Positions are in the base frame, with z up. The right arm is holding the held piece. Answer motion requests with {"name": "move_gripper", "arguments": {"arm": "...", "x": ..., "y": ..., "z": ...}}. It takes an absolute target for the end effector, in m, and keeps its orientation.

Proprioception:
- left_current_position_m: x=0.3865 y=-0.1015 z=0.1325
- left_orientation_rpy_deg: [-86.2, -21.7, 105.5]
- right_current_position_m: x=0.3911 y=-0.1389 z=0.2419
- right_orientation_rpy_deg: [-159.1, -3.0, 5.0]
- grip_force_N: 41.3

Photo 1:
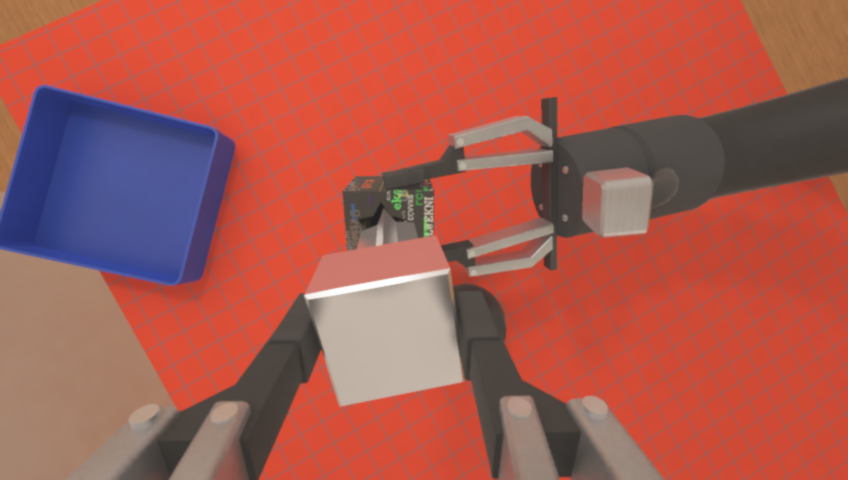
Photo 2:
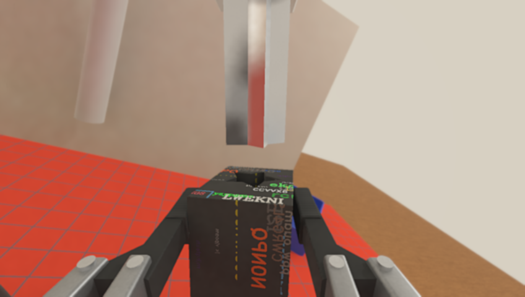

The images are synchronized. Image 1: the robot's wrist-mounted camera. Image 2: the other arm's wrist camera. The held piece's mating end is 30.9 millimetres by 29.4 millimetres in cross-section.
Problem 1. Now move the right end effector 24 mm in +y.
{"name": "move_gripper", "arguments": {"arm": "right", "x": 0.3911, "y": -0.1149, "z": 0.2419}}
